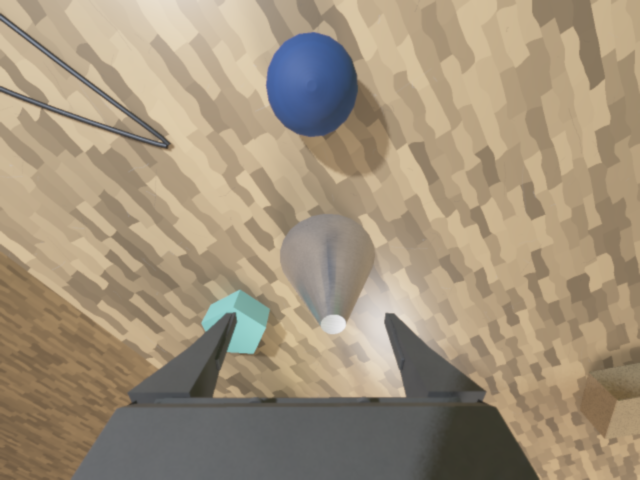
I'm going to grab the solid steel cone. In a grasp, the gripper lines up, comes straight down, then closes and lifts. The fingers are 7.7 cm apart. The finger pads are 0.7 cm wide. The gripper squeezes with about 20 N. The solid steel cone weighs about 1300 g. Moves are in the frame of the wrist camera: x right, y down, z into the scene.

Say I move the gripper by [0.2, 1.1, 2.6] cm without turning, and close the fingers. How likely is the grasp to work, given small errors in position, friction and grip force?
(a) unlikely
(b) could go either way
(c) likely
b

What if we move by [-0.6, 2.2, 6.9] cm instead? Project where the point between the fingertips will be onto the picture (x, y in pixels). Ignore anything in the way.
[306, 320]

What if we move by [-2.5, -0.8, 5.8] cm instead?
[279, 283]
